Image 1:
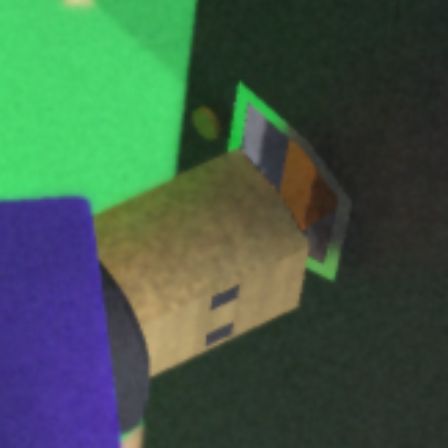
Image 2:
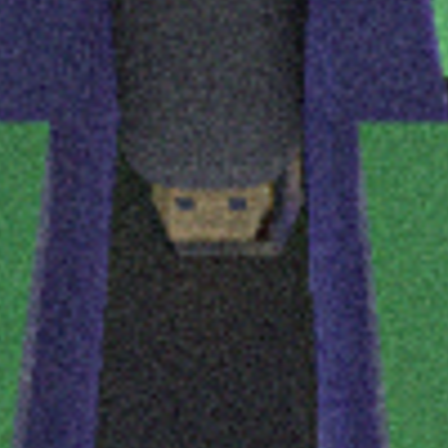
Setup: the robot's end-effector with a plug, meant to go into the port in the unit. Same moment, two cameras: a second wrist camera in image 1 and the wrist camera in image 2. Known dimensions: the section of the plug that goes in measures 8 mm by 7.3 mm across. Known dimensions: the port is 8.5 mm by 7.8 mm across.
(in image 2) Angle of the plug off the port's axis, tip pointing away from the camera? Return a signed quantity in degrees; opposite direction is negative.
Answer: -8
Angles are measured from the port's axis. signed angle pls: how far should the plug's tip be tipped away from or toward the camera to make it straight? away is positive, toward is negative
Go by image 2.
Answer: +8°
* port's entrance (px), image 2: [229, 190]
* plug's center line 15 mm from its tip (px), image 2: [210, 86]
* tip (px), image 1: [270, 232]
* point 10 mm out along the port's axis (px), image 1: [151, 273]
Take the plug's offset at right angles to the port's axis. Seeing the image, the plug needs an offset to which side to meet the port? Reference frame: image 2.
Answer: The right
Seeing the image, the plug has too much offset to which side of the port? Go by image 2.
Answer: The left
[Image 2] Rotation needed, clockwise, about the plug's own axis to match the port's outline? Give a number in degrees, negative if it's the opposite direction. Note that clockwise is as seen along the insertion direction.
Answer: 0
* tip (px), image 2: [211, 195]
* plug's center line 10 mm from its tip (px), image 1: [122, 302]
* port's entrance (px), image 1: [285, 190]
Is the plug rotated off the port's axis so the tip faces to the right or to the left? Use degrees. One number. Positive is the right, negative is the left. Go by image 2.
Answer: 1
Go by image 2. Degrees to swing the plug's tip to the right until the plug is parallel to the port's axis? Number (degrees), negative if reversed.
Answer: -1
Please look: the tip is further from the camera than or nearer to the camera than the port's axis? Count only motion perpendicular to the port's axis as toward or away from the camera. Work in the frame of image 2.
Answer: nearer
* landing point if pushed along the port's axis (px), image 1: [295, 216]
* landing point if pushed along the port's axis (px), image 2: [211, 204]
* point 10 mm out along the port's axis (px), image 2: [231, 137]
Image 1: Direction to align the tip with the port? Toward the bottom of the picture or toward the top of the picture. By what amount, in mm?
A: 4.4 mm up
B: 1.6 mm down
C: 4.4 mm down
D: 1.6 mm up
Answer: D
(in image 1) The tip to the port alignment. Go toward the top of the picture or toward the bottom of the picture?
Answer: up
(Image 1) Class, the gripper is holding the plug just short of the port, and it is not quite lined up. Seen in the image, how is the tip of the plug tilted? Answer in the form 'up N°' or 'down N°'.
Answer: down 6°
